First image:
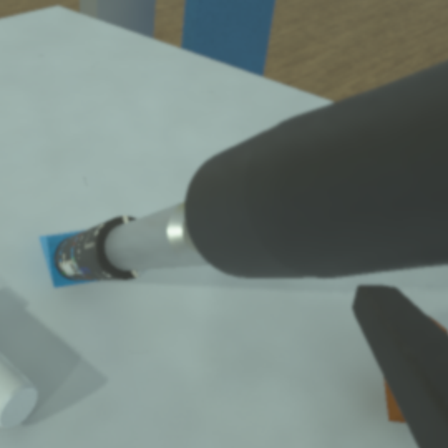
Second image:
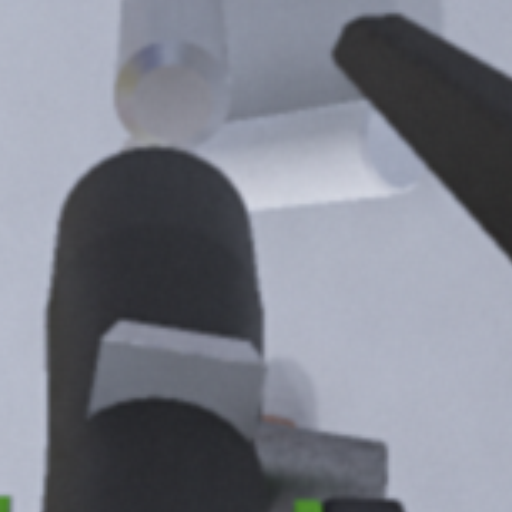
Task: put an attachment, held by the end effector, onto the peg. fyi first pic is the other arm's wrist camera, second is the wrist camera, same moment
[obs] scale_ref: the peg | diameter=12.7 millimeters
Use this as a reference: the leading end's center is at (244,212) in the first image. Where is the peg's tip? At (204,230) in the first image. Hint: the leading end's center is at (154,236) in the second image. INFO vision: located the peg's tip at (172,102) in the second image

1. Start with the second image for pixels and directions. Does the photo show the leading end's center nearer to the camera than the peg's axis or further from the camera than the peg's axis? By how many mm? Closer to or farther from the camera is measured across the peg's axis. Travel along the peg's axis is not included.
further, 3.8 mm

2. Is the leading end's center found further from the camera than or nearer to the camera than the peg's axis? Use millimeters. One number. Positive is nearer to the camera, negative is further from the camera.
-3.8

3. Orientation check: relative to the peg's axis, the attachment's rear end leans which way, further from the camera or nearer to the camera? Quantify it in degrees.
nearer, 1 deg

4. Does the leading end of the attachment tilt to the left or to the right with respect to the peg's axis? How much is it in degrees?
0 deg

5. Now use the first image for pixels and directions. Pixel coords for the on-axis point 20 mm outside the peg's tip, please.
(252,220)

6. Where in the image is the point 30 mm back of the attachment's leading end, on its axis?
(388,179)

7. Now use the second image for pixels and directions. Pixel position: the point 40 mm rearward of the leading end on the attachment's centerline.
(154,451)

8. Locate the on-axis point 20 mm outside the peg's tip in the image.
(172,174)

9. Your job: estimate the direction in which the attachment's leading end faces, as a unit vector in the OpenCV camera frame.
[0.01, -0.34, 0.94]

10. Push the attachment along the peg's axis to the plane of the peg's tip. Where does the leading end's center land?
(156,136)

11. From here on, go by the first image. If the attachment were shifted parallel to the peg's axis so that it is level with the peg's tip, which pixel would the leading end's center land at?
(182,228)

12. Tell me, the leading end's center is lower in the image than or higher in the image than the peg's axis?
higher

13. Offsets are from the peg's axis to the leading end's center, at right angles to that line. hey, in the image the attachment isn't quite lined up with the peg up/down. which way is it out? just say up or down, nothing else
up
